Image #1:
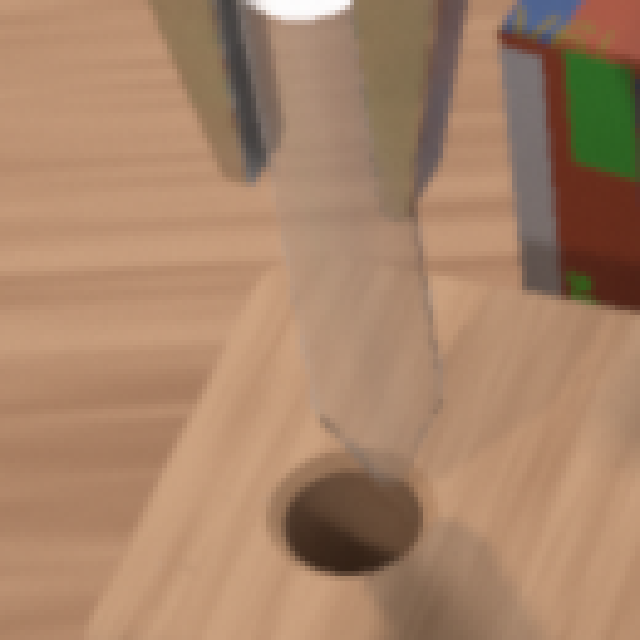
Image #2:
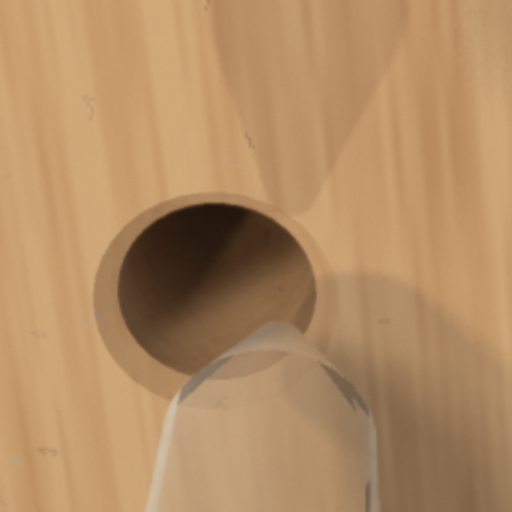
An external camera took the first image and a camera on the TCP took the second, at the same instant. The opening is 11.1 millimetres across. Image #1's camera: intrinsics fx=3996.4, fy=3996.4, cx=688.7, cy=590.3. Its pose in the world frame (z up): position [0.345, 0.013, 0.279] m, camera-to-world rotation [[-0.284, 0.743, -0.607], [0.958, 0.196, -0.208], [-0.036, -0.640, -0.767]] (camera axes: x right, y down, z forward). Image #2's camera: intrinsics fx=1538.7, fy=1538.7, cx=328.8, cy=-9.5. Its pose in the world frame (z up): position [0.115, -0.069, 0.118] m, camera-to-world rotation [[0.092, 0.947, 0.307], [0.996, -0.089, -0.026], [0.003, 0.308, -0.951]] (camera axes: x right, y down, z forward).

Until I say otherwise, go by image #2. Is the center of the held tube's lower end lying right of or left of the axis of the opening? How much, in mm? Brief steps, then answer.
Tip at [278, 342], opening at [215, 303]
Gap along the axis ≈ 5.3 mm
Pushed straight in, it lands at [281, 291]
Its miss has a component of 64.8 px right
Scale that way ≈ 18.14 px/mm
Offset = 64.8 / 18.14 = 3.6 mm
Final answer: right, 3.6 mm
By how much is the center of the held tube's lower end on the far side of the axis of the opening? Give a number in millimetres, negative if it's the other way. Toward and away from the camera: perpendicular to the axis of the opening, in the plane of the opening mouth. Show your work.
Image #2: tip at [278, 342], opening at [215, 303]
Image #1: tip at [391, 473], opening at [351, 512]
Let g be the gap along the axis, d the offset away from image #2's camera, and s the offset to the right in image #2
s ≈ 3.6 mm
In image #2 it looks 1.5 mm out along the axis: 0.5 g + 0.87 d - 0.04 s = 1.5
In image #1 it looks 2.5 mm out along the axis: 0.66 g - 0.6 d - 0.45 s = 2.5
Solving: g = 5.2 mm, d = -1.1 mm
Final answer: -1.1
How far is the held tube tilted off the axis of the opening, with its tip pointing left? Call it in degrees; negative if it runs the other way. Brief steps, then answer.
Tip at [278, 342]
10 mm back along its center line: [268, 457]
If it were straight, that would be at [272, 457]
The difference has a component of 4.5 px left
At about 21.9 px/mm, that's 4.5 / 21.9 = 0.2 mm
Its back end leans asin(0.2 / 10) = 1° that way, so its tip points right
Final answer: -1
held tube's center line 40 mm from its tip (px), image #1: [326, 91]
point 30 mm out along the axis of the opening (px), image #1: [310, 242]
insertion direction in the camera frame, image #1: [0.04, 0.64, 0.77]
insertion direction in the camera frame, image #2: [0.00, -0.31, 0.95]
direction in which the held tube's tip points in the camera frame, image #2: [0.02, -0.31, 0.95]
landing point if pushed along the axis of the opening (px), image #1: [398, 517]
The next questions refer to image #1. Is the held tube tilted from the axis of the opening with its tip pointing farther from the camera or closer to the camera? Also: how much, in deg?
0°
